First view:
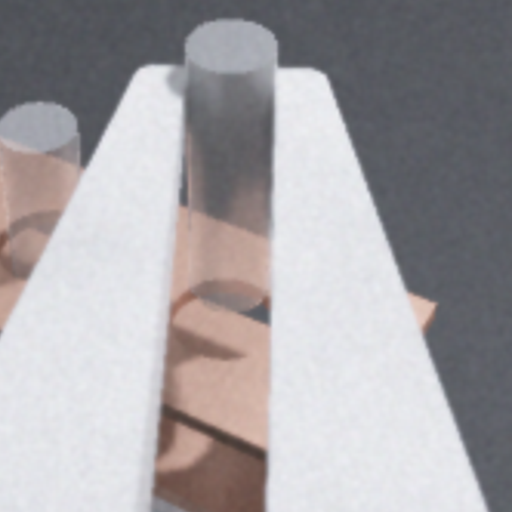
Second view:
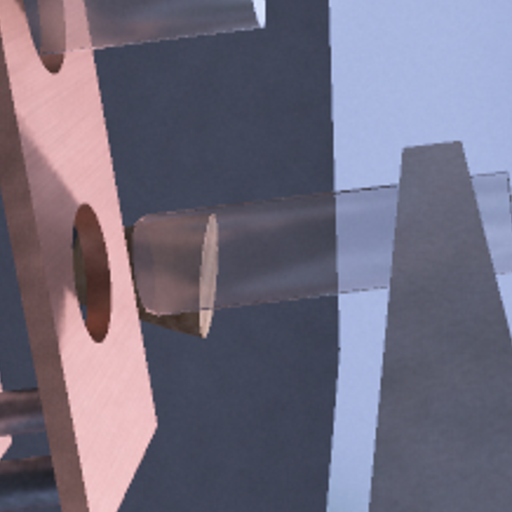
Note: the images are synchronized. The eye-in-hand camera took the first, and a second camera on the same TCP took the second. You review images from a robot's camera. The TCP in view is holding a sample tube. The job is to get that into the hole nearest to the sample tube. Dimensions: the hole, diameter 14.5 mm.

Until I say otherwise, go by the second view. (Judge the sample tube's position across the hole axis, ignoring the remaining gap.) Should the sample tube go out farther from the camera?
No
